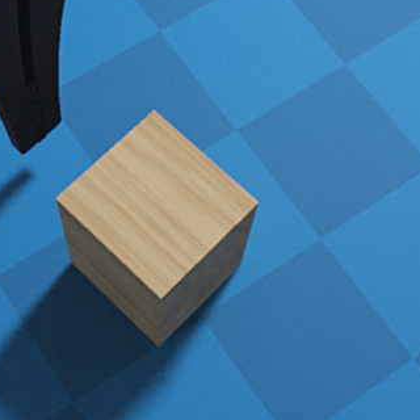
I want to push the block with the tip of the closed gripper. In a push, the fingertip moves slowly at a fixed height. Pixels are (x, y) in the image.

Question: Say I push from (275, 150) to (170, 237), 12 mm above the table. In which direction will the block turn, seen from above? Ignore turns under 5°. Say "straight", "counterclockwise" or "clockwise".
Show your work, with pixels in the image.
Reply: In the image, it goes mostly left.
The center of mass is at (156, 234). Projected to the push's height, it's at (156, 249).
The push's line passes through the center of mass.
Pushing left, through the center of mass, slides it with almost no turn.
Answer: straight
